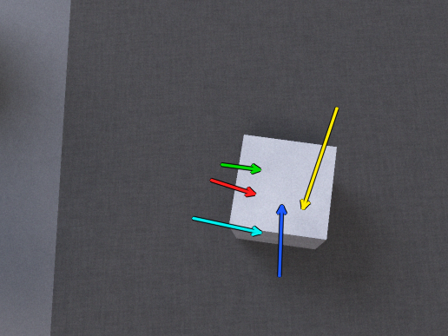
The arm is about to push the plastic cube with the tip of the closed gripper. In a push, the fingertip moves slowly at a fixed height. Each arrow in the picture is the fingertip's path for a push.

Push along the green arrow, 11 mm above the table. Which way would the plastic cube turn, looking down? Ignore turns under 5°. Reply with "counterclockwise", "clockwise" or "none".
clockwise
